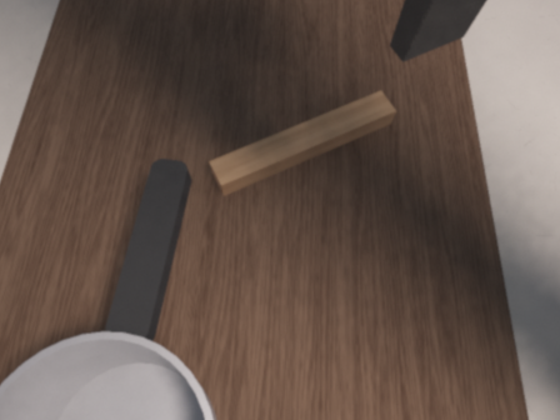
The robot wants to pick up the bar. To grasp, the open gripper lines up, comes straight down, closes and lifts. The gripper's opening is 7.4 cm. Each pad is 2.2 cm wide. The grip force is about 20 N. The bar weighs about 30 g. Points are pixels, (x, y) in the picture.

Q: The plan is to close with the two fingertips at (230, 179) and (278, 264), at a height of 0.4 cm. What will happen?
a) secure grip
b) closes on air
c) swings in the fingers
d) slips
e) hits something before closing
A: e
